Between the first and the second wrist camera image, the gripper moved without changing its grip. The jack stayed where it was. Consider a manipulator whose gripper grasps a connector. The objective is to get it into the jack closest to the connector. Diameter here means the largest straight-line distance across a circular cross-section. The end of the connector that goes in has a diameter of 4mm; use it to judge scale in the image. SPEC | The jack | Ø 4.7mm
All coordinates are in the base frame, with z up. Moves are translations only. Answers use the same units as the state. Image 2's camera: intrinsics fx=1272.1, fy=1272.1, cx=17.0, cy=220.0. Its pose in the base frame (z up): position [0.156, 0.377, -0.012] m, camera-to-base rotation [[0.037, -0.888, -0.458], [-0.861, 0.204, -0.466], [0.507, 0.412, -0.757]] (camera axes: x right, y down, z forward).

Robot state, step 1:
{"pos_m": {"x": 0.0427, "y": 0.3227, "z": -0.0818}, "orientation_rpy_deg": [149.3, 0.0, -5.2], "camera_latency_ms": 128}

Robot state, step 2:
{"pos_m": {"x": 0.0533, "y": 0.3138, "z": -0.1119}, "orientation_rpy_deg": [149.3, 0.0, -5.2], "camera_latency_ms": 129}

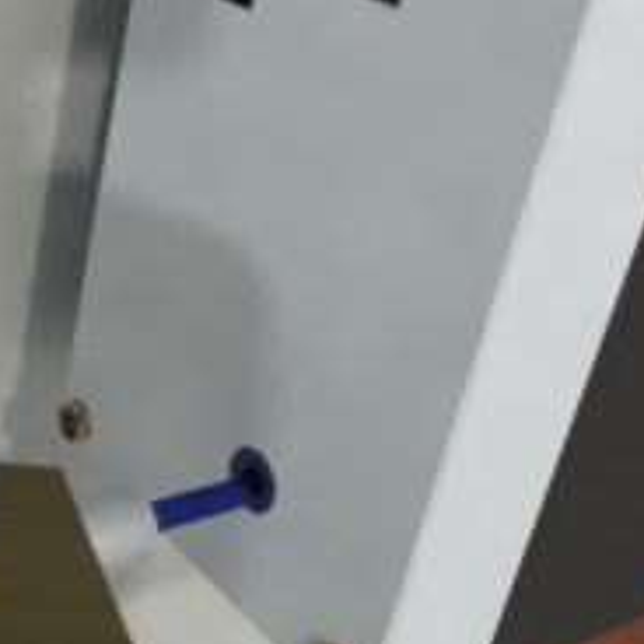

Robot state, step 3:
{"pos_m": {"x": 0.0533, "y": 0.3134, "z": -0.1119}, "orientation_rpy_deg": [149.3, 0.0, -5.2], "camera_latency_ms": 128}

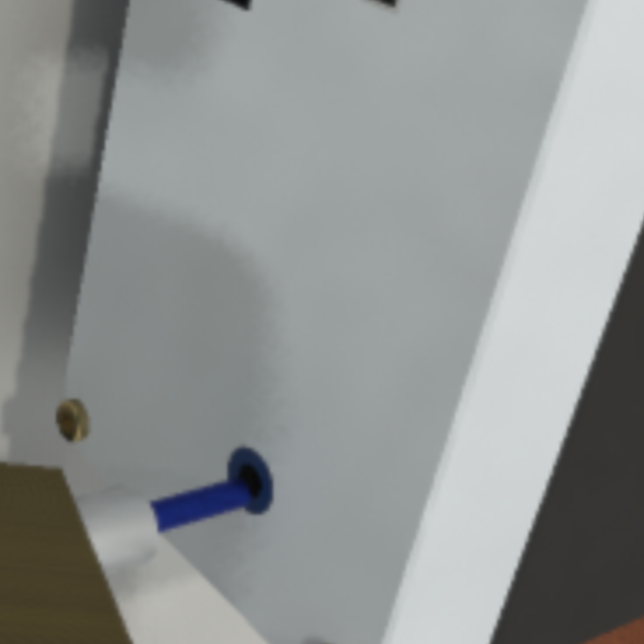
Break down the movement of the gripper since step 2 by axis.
{"x": 0.0000, "y": -0.0004, "z": 0.0000}
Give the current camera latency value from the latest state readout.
128 ms
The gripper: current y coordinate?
0.3134
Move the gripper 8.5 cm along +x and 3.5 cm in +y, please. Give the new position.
{"x": 0.1383, "y": 0.3484, "z": -0.1119}
